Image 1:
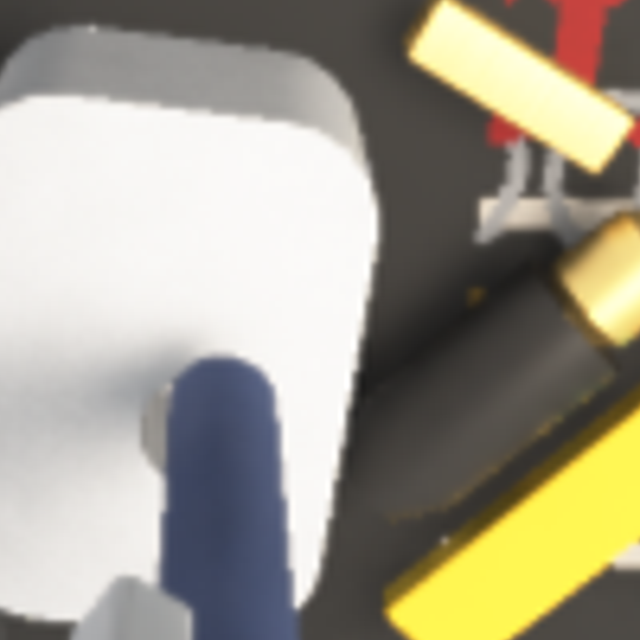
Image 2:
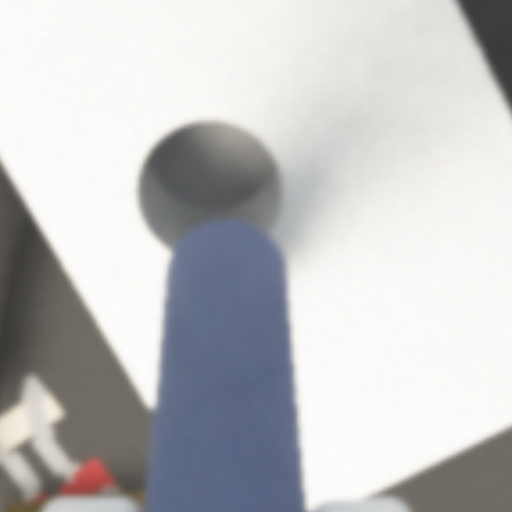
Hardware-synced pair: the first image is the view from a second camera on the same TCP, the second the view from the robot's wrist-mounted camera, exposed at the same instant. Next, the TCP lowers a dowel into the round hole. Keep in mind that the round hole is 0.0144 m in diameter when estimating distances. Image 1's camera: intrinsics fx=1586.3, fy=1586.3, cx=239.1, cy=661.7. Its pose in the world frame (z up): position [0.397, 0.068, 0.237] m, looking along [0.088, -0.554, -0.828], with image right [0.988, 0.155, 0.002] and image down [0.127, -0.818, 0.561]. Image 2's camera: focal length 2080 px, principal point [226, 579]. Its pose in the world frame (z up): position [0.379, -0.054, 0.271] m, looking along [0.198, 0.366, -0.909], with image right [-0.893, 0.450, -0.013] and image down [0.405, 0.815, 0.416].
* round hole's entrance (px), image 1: [202, 434]
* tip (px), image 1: [223, 407]
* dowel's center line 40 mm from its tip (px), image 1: [225, 587]
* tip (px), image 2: [226, 280]
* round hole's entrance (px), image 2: [209, 192]
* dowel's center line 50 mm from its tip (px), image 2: [226, 496]
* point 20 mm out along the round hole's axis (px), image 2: [204, 248]
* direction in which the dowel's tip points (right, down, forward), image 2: [0.00, -0.45, 0.89]
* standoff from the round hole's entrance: 6.9 mm
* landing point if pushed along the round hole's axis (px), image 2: [227, 260]
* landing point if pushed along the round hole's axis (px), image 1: [223, 381]

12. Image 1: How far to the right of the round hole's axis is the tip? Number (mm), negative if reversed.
+2.3

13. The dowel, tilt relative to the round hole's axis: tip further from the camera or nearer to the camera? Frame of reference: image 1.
further

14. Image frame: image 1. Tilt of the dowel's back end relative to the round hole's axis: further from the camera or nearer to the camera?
nearer

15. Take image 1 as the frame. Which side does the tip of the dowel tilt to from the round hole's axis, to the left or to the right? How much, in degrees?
left, 1 degree

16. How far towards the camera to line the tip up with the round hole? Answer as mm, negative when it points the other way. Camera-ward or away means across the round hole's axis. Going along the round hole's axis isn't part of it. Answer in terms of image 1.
-6.6

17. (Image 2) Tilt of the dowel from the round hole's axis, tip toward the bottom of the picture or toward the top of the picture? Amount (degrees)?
up, 2 degrees

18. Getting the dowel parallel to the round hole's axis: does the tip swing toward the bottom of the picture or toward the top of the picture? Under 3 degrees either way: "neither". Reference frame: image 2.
neither
